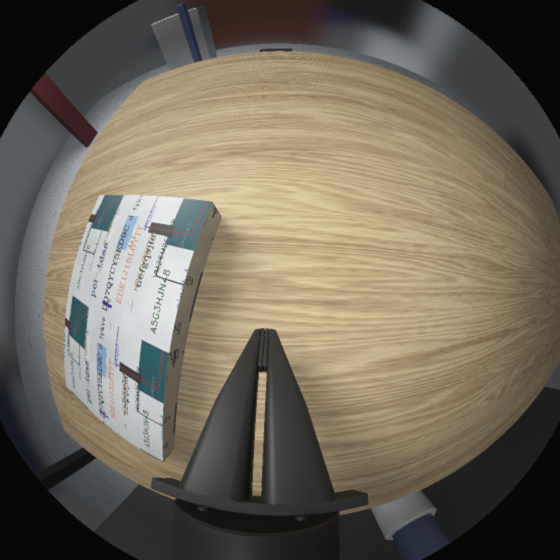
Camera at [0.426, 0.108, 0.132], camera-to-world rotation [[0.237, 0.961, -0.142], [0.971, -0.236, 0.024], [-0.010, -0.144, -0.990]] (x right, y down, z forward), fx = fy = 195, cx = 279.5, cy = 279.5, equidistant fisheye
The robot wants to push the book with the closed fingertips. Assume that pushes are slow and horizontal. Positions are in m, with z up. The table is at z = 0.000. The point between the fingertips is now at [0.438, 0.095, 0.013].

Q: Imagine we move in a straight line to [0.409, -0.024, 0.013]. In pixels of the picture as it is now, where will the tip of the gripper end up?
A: [118, 319]

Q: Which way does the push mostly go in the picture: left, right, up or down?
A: left

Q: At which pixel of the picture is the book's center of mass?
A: [112, 320]

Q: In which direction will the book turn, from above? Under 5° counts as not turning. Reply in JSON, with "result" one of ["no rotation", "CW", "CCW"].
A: {"result": "no rotation"}
